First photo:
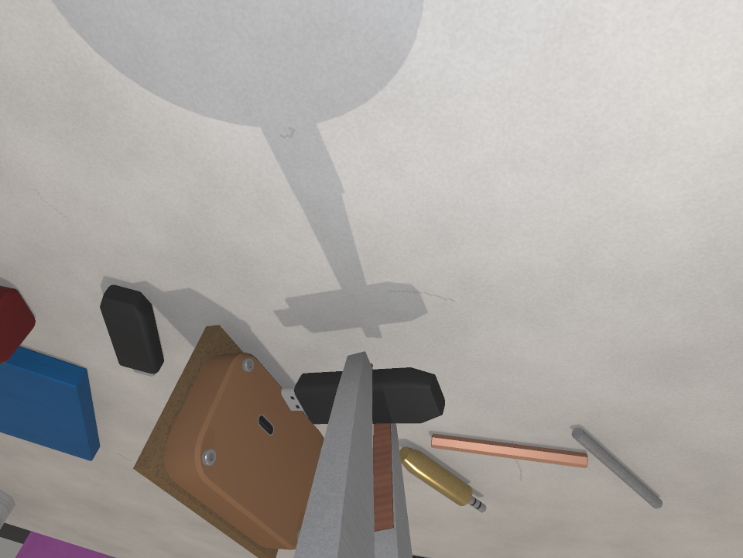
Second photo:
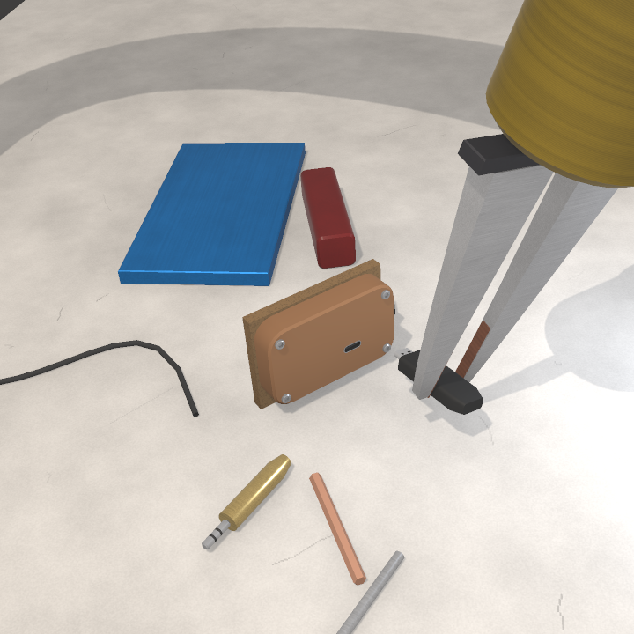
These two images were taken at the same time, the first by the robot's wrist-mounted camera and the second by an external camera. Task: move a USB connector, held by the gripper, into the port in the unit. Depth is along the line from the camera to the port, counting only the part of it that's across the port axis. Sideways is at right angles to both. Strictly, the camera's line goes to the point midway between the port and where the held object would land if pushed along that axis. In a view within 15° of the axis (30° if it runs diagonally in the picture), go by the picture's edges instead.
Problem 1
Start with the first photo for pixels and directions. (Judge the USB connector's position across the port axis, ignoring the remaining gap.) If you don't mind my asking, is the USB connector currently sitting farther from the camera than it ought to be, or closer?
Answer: closer
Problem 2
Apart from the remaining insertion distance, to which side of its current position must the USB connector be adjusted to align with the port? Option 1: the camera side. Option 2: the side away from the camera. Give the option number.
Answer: 2
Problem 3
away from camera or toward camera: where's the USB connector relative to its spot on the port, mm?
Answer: toward camera, 12.3 mm
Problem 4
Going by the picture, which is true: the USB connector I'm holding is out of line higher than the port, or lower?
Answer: higher
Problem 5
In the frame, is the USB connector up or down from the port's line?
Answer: It's up from the line in the frame.
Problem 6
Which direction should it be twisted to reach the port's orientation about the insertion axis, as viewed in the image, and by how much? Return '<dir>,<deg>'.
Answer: counterclockwise,11.2
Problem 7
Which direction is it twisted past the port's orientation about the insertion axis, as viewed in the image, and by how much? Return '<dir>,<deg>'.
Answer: clockwise,11.2
